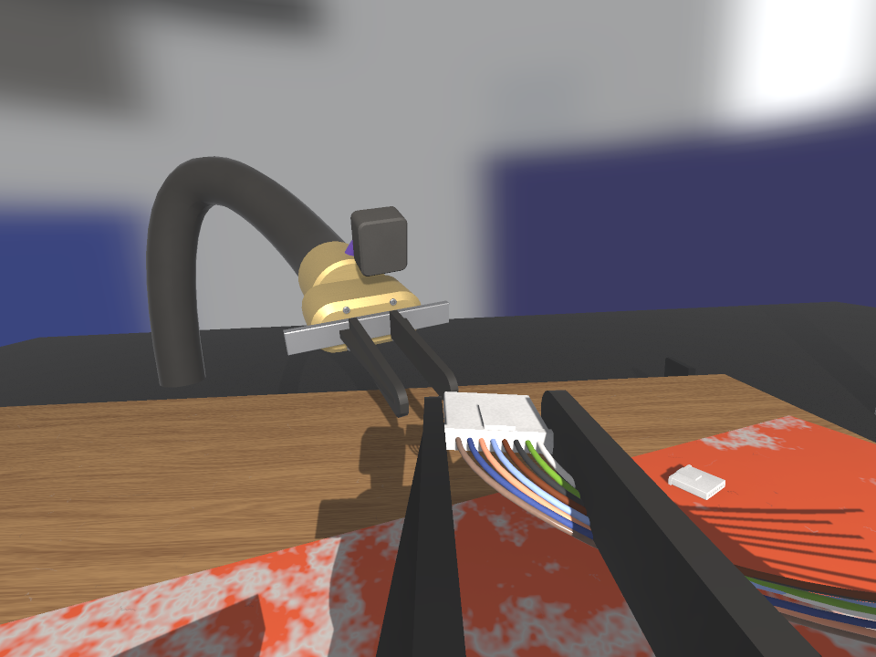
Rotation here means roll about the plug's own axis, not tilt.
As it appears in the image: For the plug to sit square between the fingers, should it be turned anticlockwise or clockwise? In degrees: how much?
5.5 degrees anticlockwise

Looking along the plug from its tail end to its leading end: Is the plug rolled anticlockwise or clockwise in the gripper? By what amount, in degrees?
5.5 degrees clockwise

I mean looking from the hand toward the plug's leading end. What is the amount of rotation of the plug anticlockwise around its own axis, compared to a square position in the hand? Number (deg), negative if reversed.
-5.5

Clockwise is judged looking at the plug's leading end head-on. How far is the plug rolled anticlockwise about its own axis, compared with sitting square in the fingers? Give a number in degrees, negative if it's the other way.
+5.5
